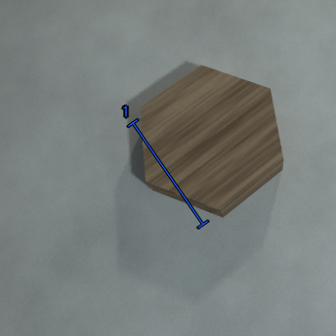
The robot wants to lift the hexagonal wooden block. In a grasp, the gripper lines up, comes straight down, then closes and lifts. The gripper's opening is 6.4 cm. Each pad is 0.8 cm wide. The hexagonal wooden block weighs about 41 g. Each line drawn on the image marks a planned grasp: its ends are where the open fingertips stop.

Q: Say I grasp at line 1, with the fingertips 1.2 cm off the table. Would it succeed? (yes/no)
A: no
